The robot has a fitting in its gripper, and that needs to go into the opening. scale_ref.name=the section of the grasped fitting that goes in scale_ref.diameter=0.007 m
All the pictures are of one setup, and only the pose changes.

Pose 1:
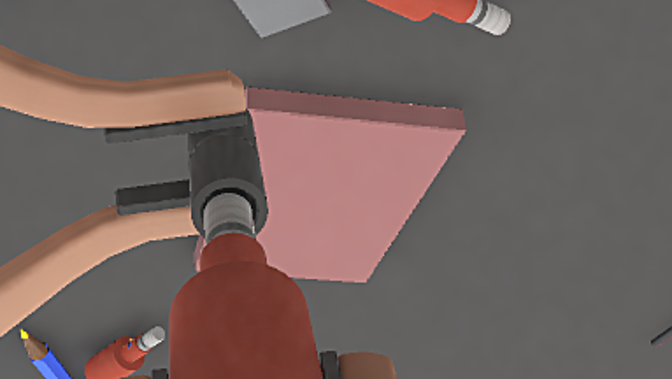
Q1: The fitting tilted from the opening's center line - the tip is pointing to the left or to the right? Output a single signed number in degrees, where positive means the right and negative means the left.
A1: 0

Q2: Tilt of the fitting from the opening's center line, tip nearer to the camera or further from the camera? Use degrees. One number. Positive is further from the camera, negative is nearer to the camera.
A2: 0

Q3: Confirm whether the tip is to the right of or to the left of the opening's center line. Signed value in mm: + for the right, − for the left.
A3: 0
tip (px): (227, 213)
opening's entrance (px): (229, 212)
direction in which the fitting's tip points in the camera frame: [-0.05, -0.53, 0.85]
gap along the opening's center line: 0 mm

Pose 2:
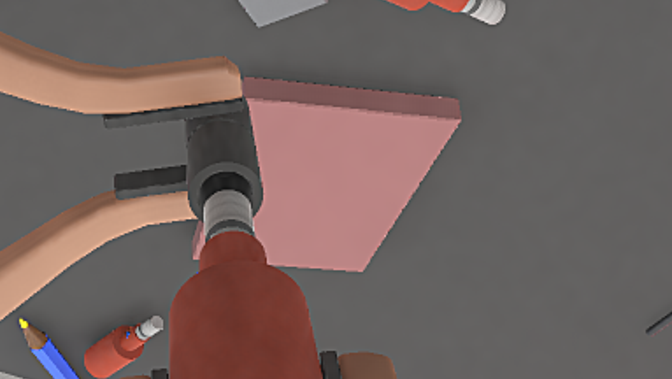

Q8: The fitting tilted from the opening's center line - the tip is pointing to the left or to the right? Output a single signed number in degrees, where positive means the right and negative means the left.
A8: 0

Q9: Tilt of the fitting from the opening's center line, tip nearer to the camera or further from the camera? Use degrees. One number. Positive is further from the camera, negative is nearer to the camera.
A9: 0

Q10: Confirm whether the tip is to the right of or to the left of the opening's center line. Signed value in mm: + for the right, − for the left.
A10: 0
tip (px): (227, 210)
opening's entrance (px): (225, 196)
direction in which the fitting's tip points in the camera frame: [-0.05, -0.54, 0.84]
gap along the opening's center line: 4 mm

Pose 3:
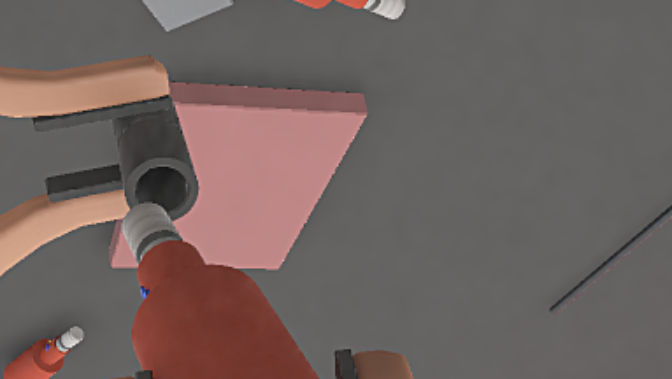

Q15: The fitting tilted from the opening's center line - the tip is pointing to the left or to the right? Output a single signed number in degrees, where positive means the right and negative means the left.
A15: -9

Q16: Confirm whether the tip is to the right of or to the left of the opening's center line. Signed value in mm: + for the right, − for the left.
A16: -3
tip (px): (144, 223)
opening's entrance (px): (161, 191)
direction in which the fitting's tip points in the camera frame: [-0.32, -0.49, 0.81]
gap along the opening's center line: 8 mm

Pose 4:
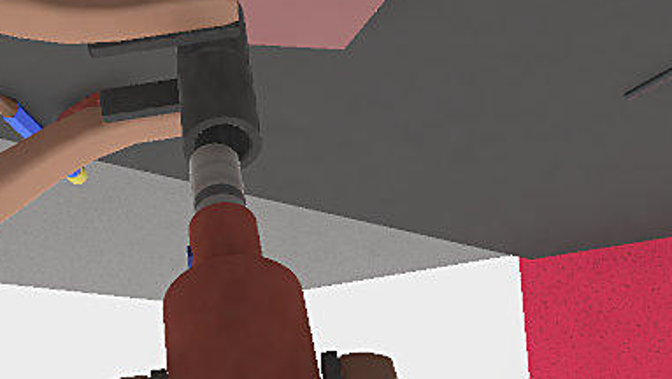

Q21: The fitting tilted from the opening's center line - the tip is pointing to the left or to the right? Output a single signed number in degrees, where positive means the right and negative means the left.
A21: -1

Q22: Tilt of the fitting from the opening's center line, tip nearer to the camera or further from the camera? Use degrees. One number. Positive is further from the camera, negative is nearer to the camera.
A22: 5

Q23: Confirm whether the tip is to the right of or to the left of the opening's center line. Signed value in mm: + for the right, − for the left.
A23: -1
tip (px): (213, 161)
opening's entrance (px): (222, 146)
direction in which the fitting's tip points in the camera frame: [-0.10, -0.71, 0.70]
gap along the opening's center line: 3 mm

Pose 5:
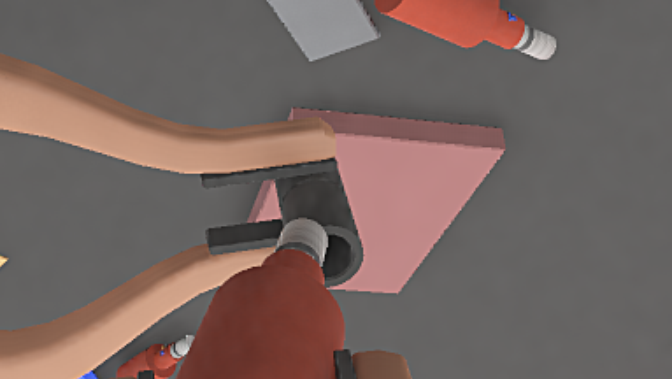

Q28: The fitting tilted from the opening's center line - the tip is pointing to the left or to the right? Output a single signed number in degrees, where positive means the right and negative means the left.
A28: 12

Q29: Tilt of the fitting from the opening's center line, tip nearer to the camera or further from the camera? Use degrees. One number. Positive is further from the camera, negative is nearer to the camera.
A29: 11

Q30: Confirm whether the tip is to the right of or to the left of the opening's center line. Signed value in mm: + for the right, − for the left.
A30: -3
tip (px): (304, 239)
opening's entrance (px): (326, 257)
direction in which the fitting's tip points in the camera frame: [0.20, -0.42, 0.88]
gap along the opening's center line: 3 mm

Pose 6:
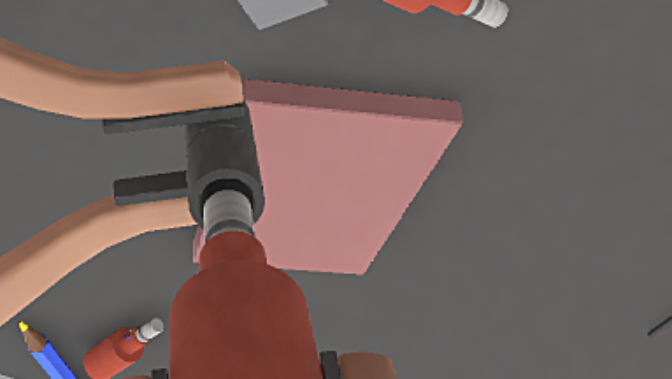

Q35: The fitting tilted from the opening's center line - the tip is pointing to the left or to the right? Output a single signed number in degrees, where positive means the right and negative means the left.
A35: 0

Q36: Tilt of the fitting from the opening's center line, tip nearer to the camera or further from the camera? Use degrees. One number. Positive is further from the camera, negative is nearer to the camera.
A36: 0

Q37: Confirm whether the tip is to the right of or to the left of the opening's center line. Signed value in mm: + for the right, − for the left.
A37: 0
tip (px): (227, 210)
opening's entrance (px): (226, 202)
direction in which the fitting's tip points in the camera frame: [-0.05, -0.54, 0.84]
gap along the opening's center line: 2 mm

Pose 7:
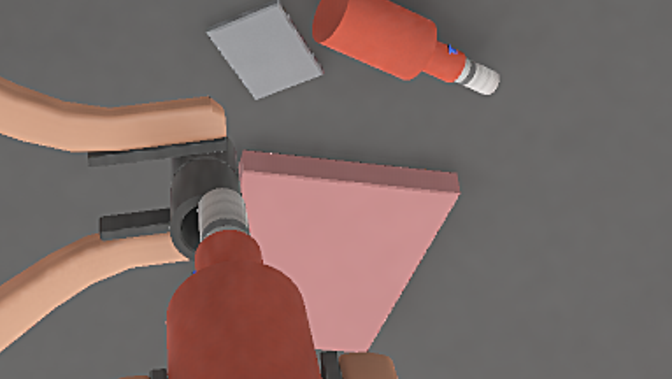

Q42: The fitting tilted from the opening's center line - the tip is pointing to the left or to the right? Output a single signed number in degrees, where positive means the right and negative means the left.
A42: -1

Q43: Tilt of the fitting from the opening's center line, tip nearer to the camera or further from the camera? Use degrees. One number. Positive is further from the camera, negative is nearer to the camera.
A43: -7

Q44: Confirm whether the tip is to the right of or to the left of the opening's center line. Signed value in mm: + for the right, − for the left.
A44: 2
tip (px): (221, 208)
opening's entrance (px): (208, 229)
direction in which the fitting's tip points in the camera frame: [-0.07, -0.55, 0.83]
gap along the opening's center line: 1 mm

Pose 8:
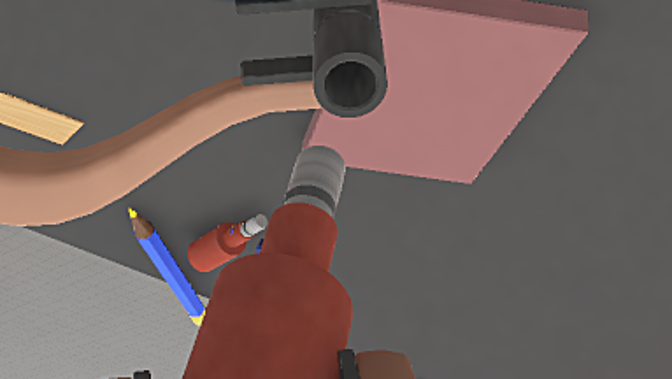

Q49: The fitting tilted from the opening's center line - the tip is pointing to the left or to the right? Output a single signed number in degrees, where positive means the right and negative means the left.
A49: 11

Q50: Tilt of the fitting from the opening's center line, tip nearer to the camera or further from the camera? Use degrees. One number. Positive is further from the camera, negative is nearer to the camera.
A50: -7

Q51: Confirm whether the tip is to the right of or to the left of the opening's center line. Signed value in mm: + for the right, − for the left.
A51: -5
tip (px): (321, 164)
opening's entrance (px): (350, 85)
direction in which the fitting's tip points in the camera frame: [0.24, -0.70, 0.68]
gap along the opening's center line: 20 mm
